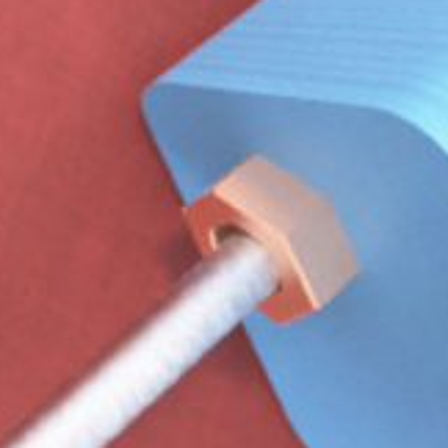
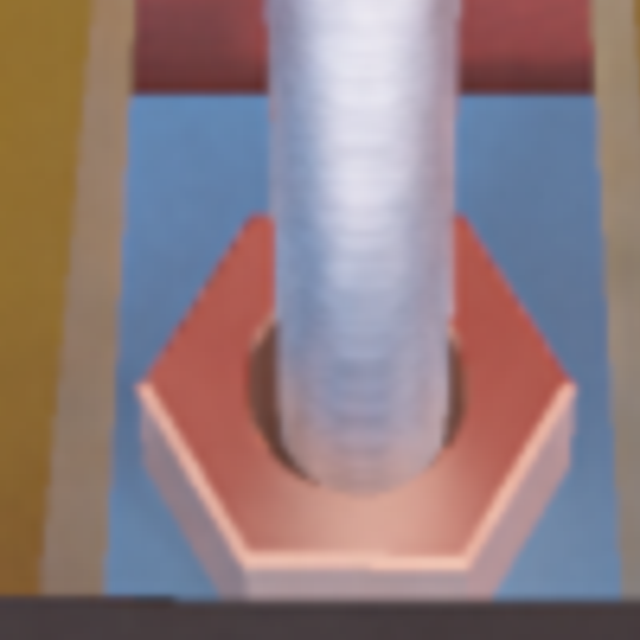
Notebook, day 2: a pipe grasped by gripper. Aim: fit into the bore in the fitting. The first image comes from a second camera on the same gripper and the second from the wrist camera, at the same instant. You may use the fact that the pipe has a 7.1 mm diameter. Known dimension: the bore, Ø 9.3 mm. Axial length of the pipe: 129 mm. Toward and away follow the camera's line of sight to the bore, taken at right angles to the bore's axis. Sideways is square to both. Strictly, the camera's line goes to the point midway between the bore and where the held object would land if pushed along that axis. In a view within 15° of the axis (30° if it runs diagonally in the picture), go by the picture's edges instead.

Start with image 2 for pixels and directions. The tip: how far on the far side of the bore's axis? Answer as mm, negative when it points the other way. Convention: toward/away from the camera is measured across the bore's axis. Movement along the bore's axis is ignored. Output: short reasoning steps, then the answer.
Image 2: tip at (363, 417), bore at (356, 383)
Image 1: tip at (253, 260), bore at (245, 258)
Let g be the gap along the axis, d the offset away from image 2's camera, and s the offset to the right in image 2
s ≈ 0.3 mm
In image 2 it looks -1.4 mm out along the axis: 0.41 g + 0.91 d = -1.4
In image 1 it looks -0.6 mm out along the axis: 0.86 g + 0.42 d - 0.3 s = -0.6
Solving: g = 0.2 mm, d = -1.6 mm
Answer: -1.6
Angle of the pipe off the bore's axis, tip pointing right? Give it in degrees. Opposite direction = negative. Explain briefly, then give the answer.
Tip at (363, 417)
30 mm back along its center line: (363, 87)
If it were straight, that would be at (363, 87)
The difference has a component of 0.0 px right
At about 26.49 px/mm, that's 0.0 / 26.49 = 0.0 mm
Its rear end leans asin(0.0 / 30) = 0° that way
Answer: 0
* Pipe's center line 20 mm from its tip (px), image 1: (142, 360)
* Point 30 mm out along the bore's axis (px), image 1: (73, 411)
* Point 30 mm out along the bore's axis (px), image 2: (355, 51)
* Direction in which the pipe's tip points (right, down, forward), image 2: [0.00, 0.59, 0.81]
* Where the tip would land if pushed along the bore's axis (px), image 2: (363, 418)
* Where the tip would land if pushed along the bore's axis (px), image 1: (254, 259)
